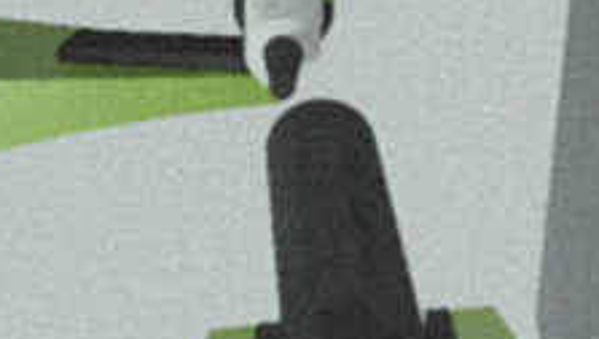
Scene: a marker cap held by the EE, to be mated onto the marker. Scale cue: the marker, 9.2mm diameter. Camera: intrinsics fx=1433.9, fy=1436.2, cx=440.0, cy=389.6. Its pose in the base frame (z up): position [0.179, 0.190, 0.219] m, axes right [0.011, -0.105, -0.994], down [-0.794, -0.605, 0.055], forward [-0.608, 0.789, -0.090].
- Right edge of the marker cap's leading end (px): [376, 149]
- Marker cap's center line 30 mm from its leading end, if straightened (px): [326, 296]
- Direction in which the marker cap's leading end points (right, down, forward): [-0.14, -0.54, 0.83]
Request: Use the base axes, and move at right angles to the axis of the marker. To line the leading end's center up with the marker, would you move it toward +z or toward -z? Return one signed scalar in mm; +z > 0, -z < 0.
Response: 4
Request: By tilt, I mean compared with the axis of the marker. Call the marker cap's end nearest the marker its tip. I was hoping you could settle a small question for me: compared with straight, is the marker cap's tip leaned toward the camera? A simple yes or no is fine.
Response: No
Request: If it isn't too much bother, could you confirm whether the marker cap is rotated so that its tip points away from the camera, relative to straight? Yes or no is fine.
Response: Yes
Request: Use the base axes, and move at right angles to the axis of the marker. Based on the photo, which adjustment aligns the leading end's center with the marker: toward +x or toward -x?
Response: +x
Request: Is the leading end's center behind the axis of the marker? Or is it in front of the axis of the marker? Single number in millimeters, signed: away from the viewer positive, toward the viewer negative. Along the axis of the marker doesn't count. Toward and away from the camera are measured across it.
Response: 4
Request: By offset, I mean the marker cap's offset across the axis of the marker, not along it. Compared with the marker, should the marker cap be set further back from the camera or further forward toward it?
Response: Further forward
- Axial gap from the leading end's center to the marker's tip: 6 mm
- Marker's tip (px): [282, 88]
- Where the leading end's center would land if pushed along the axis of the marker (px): [320, 127]
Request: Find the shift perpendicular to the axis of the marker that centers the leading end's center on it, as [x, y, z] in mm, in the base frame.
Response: [4.6, 0.3, 3.9]
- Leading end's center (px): [321, 150]
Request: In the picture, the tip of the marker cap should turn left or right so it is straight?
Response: right
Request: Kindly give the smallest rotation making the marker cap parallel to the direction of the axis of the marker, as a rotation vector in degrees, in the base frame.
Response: [-3, 0, -2]
